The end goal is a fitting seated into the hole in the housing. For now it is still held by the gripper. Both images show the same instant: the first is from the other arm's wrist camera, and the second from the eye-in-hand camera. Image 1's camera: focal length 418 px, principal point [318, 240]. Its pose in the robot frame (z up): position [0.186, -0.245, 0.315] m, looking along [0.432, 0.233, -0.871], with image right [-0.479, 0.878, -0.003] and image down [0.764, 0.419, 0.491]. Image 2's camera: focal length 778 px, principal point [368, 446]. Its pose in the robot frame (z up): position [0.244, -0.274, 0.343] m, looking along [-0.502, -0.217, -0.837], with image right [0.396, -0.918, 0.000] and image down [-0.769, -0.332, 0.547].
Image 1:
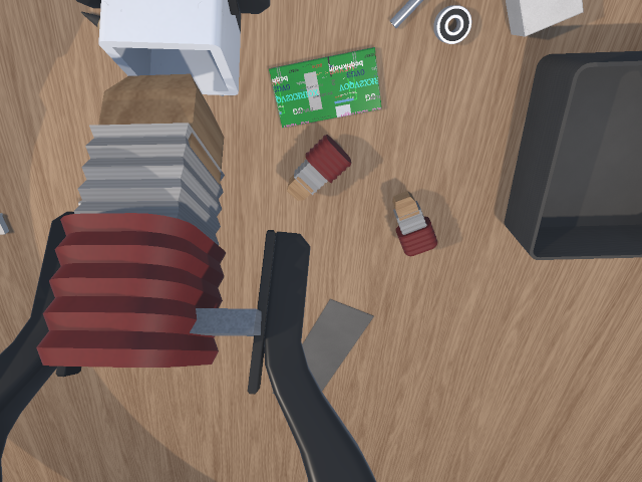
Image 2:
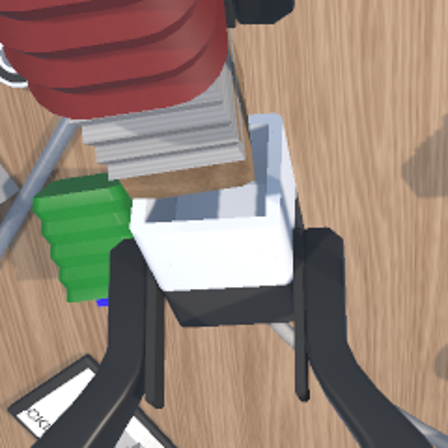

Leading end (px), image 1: [172, 94]
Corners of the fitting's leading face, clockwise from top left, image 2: [153, 124], [234, 112], [242, 186], [159, 198]

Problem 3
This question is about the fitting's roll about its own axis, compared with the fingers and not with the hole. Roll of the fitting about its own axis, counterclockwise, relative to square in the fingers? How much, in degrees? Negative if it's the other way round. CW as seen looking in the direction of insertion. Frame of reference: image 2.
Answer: 6
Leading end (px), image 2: [197, 155]
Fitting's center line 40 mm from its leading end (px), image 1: [145, 307]

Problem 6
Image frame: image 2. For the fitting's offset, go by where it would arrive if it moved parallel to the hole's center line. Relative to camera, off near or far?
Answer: Near

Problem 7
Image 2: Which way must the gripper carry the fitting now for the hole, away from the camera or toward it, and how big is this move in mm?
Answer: Away from the camera, 1.9 mm.
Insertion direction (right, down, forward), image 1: [0.02, -1.00, 0.07]

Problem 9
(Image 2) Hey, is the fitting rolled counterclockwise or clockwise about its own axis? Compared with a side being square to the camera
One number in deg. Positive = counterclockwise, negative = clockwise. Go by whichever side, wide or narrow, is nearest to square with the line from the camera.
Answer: -17
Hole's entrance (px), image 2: [208, 172]
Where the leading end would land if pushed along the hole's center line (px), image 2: [207, 182]

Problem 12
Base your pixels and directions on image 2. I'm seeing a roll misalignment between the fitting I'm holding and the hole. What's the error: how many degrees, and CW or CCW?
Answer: 6° CCW
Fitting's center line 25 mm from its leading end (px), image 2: [133, 16]
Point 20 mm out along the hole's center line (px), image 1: [172, 173]

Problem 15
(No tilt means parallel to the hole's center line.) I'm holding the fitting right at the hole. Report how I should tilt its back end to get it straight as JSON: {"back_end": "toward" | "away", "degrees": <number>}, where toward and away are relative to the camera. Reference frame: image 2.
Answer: {"back_end": "away", "degrees": 11}
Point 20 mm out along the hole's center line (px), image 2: [166, 50]
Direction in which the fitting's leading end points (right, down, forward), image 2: [0.05, 0.21, 0.98]
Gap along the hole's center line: 5.3 mm

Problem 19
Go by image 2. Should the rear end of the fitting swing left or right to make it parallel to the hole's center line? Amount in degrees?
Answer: Right, 3°

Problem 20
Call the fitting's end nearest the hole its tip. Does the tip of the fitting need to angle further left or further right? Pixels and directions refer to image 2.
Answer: Further left
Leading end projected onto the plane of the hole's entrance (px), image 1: [173, 66]
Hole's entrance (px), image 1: [176, 71]
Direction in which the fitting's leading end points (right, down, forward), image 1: [0.02, -0.96, 0.26]
